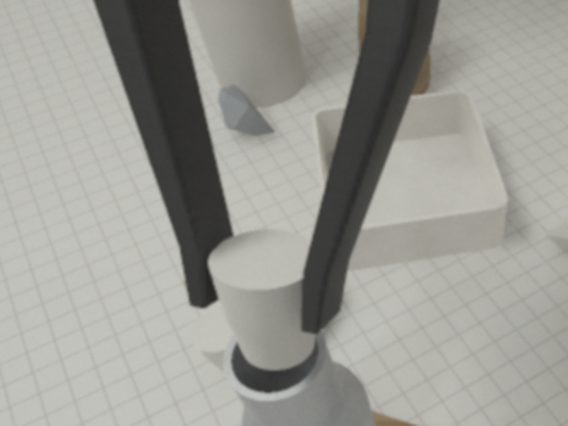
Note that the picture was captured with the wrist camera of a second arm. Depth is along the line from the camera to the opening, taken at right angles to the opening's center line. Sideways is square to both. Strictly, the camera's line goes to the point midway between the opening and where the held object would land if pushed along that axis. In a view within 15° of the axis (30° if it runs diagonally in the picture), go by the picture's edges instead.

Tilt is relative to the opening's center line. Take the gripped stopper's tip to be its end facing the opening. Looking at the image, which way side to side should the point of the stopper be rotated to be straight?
Right

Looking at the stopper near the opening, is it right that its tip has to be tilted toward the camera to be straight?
No

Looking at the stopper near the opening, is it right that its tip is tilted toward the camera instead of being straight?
Yes

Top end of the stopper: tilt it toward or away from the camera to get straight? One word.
toward

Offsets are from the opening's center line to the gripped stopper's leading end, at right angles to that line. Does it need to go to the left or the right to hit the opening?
left

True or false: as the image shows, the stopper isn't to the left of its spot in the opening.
True
